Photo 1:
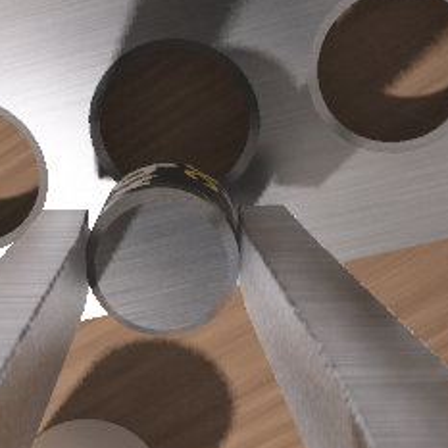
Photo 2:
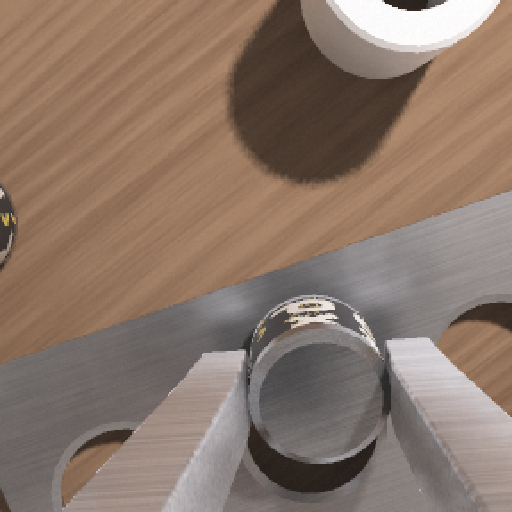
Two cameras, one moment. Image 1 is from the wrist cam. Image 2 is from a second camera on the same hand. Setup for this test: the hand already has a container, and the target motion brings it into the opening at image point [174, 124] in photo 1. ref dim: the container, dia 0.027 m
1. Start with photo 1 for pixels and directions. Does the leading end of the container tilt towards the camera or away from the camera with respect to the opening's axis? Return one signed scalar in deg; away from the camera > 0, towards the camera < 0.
+6
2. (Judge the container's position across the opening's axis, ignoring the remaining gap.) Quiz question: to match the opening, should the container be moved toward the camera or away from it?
Toward it
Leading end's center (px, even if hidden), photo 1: (169, 223)
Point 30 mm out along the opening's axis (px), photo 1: (166, 171)
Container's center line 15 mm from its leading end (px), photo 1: (165, 244)
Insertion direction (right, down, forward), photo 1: [0.06, -0.34, 0.94]
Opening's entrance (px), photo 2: (312, 431)
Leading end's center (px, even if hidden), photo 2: (311, 353)
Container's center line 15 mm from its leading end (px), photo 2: (316, 377)
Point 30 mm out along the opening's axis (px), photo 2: (320, 479)
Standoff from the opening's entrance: 5 mm
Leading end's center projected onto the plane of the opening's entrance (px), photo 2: (310, 348)
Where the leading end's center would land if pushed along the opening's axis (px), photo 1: (170, 214)
